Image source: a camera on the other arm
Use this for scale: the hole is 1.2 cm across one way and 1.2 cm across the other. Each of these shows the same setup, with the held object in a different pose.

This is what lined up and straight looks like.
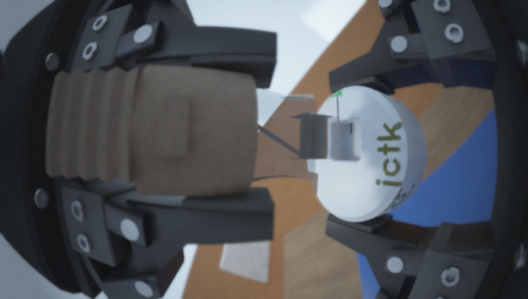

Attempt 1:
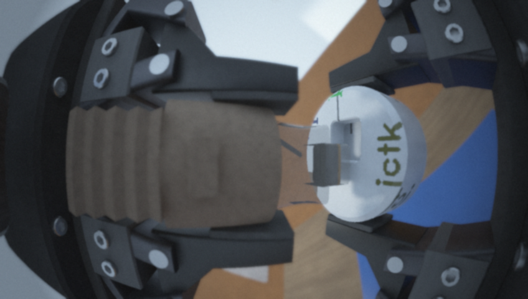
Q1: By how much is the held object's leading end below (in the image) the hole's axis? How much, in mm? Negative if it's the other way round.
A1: 6.9
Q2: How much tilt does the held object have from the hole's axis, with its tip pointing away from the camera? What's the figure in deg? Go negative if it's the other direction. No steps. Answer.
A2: 0
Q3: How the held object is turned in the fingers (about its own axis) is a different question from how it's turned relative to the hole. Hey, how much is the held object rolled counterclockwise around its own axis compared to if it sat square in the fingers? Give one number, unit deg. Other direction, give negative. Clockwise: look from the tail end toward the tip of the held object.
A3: 2
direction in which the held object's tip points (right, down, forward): [0.92, 0.03, 0.38]

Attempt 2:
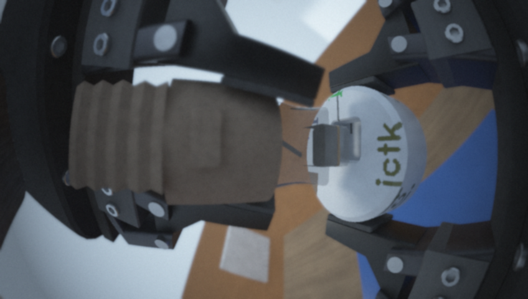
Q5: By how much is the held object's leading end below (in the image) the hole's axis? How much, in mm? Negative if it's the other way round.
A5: 2.1
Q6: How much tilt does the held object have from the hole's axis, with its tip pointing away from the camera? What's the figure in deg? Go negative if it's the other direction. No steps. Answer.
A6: 0
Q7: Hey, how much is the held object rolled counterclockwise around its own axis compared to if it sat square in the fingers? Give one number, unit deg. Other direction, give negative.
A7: 29
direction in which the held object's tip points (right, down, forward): [0.92, 0.03, 0.38]

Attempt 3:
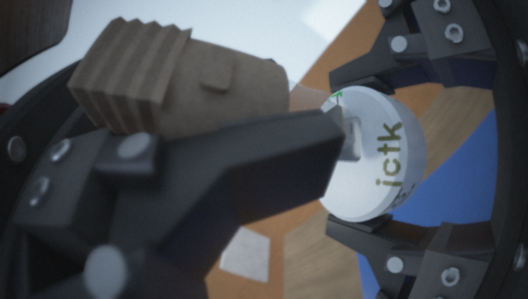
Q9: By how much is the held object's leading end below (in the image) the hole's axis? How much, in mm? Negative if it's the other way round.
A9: -2.0
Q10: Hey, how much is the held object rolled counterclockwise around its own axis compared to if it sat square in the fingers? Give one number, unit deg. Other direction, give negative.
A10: -31
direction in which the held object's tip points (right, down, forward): [0.91, 0.18, 0.38]

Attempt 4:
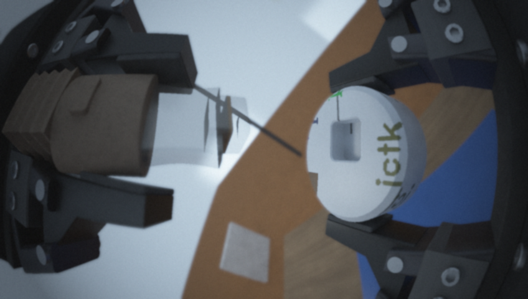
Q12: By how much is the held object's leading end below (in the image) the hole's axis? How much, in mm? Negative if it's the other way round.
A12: -1.6
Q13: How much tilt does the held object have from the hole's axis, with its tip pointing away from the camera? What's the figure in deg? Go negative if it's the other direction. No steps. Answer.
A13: 0
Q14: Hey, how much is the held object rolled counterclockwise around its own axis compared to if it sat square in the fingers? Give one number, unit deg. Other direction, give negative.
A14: 18
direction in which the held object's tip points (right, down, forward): [0.92, 0.03, 0.38]

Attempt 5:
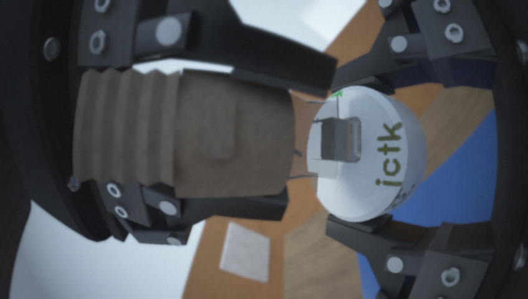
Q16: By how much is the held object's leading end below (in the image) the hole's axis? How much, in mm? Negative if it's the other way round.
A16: 0.3
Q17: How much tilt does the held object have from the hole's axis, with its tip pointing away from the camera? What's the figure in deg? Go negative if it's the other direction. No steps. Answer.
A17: 0
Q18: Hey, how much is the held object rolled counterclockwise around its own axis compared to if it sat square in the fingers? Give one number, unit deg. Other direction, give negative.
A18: 31
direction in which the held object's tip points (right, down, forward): [0.92, 0.03, 0.38]

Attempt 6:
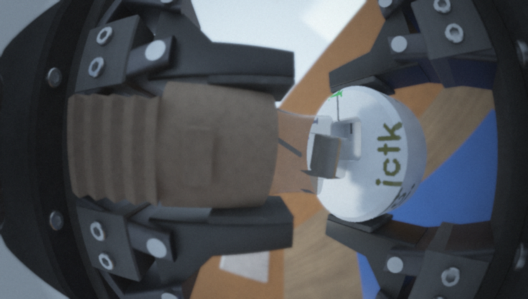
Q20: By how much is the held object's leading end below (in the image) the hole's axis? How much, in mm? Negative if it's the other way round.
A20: 4.5
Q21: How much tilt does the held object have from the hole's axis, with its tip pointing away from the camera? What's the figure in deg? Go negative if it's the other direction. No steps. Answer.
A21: -2
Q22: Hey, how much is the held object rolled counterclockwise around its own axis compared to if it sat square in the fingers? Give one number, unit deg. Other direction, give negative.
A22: -9
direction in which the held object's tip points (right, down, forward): [0.93, 0.06, 0.35]

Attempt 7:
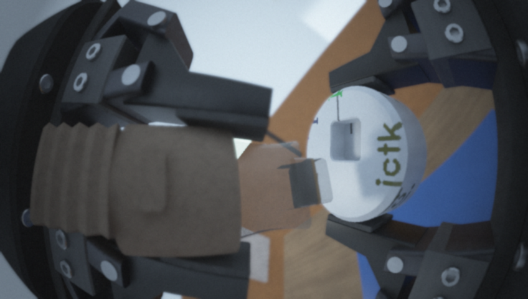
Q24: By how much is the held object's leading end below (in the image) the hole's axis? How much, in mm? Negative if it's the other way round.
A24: 11.6
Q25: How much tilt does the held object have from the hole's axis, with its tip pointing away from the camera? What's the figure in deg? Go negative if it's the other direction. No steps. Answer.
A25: 0
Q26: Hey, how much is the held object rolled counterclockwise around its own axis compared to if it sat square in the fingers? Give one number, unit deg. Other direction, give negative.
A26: 16
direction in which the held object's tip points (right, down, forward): [0.92, 0.03, 0.38]
